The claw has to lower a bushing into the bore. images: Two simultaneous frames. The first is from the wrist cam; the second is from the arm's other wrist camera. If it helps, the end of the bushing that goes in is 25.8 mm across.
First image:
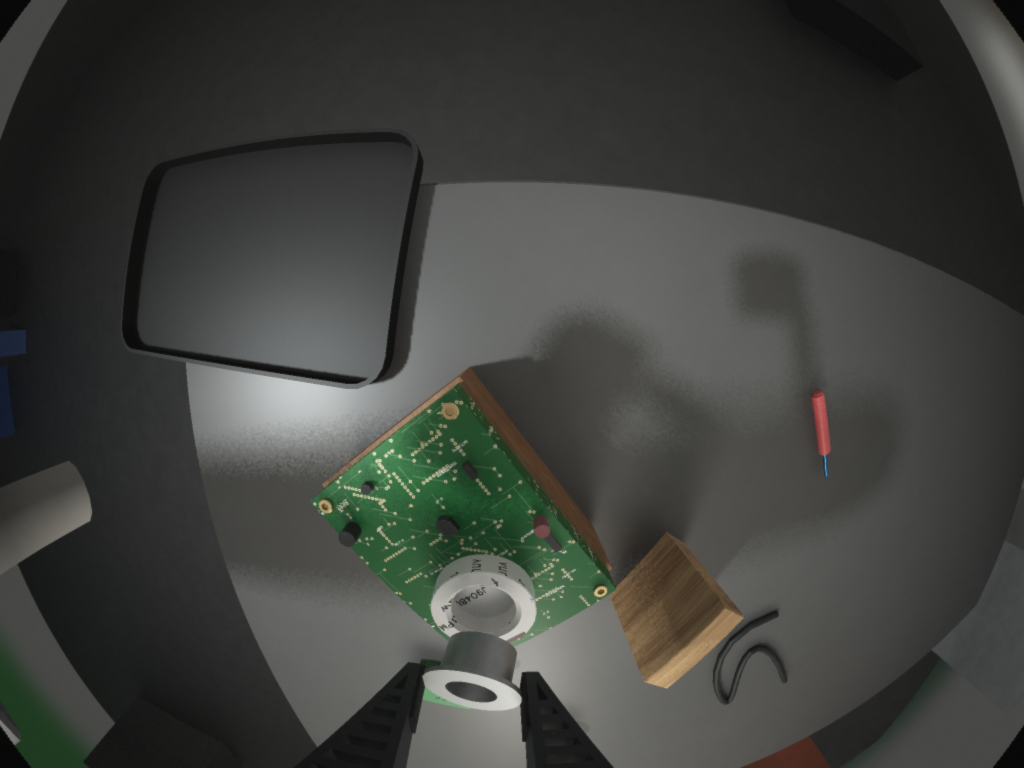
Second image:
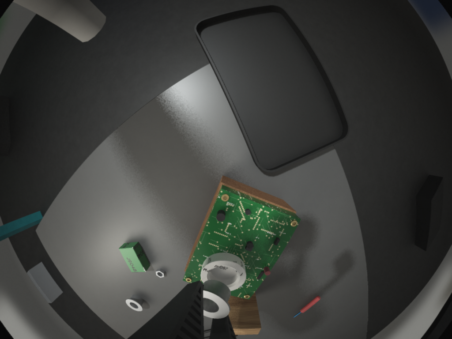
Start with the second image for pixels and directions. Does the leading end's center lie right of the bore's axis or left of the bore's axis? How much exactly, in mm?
5.4 mm left

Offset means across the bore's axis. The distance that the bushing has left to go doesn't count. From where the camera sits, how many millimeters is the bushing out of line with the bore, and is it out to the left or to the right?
5.4 mm, to the left

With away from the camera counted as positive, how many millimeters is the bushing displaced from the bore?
3.7 mm
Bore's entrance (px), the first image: (483,613)
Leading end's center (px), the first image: (482,649)
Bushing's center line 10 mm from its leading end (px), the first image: (476,671)
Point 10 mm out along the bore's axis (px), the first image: (482,630)
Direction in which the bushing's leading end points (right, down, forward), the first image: [0.16, -0.35, 0.92]
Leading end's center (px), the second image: (216,290)
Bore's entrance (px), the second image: (223,277)
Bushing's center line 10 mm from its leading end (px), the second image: (212,298)
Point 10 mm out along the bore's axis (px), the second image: (223,284)
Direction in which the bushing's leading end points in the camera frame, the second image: [0.30, -0.07, 0.95]
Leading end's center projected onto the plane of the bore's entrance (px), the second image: (217,280)
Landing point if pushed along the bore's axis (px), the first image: (484,624)

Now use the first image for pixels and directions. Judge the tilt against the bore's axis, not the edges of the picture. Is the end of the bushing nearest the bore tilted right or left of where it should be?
right

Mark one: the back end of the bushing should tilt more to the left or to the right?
right
